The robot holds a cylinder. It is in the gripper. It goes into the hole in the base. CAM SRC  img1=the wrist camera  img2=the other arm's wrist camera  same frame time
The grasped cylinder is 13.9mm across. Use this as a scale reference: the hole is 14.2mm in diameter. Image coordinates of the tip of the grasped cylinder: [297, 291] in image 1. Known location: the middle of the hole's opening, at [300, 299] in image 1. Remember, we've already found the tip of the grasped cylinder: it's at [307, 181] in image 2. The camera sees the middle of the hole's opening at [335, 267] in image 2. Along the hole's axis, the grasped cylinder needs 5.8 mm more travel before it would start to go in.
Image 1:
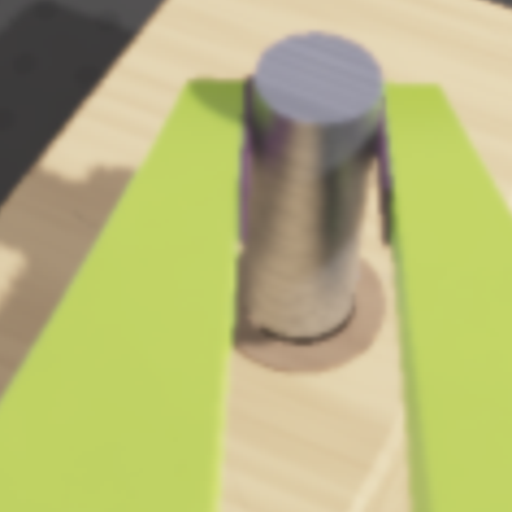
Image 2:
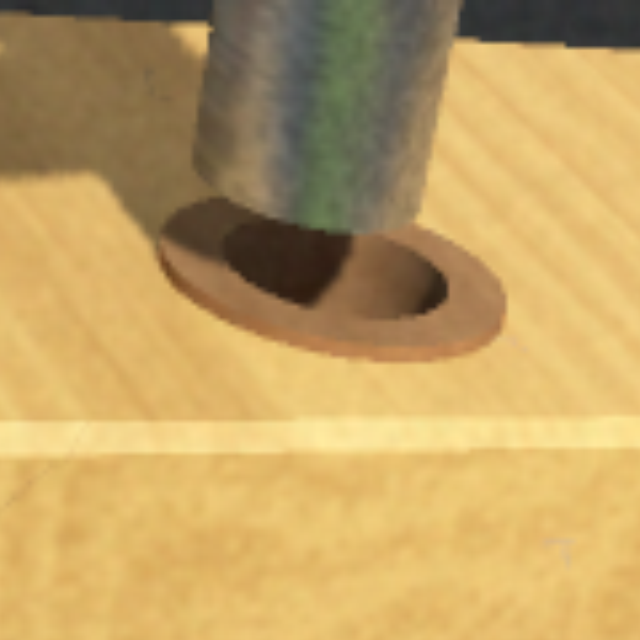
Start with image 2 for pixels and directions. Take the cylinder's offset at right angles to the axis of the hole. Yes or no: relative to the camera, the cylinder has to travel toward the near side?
No
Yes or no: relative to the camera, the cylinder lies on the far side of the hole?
No
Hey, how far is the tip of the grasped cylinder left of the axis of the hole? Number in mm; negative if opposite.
2.5
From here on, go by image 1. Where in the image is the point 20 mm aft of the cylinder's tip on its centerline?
[308, 182]
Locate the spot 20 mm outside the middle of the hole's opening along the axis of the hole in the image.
[307, 196]
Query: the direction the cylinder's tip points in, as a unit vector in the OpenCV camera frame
[-0.03, 0.75, 0.66]
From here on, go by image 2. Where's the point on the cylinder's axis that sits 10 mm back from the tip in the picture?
[334, 17]
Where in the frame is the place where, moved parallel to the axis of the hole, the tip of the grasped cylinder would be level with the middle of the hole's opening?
[294, 272]
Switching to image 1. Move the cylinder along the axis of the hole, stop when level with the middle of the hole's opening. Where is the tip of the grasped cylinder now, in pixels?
[295, 319]
